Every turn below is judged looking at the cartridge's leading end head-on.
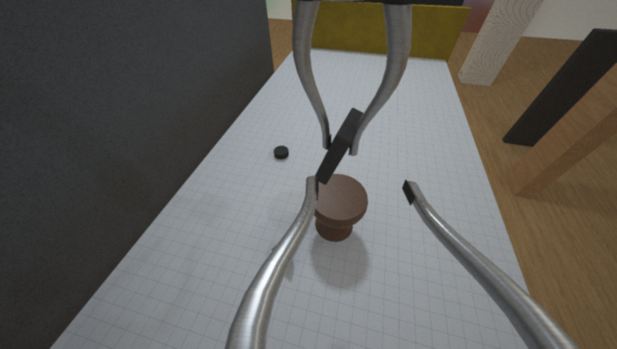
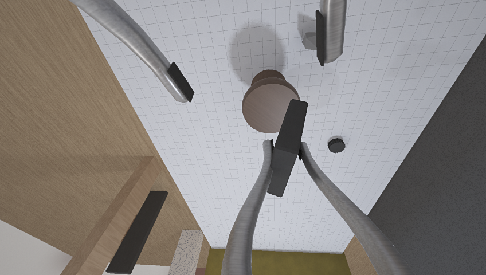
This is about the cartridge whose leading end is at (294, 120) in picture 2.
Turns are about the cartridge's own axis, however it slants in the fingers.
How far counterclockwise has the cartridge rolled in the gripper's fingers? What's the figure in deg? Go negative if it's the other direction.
-18.7
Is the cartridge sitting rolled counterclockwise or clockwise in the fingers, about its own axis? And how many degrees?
clockwise, 18.7 degrees
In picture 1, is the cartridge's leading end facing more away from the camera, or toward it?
toward
